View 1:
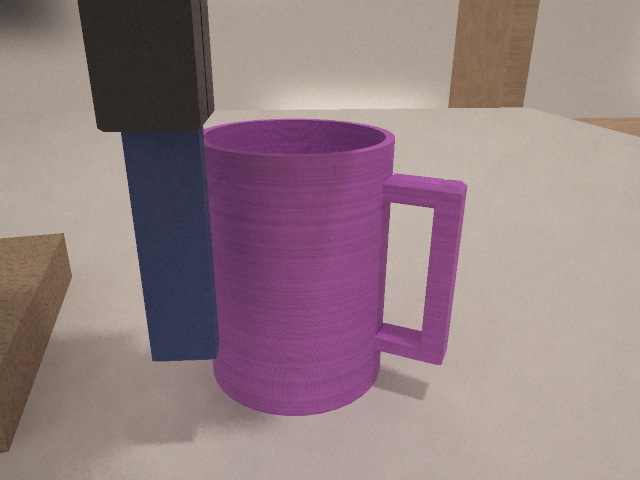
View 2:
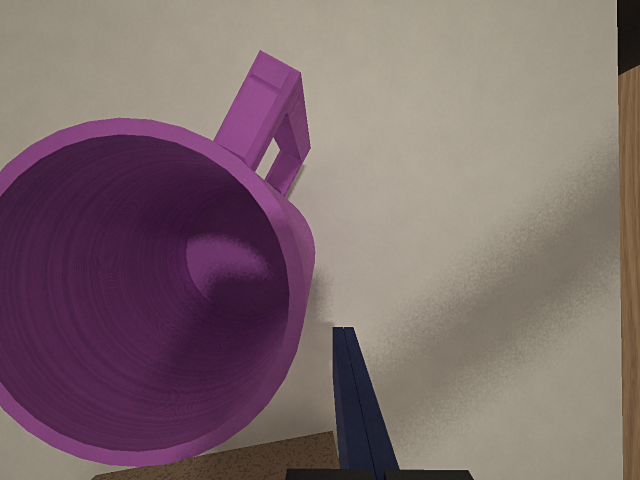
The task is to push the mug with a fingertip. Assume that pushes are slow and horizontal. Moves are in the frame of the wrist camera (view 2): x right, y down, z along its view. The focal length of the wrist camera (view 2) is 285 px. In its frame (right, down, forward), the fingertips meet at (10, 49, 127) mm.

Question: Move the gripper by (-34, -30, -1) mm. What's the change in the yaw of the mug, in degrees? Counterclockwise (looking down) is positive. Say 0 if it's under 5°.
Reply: 0

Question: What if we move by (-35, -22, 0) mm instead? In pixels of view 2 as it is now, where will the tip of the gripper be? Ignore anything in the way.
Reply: (265, 299)

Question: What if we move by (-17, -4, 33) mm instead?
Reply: (307, 319)
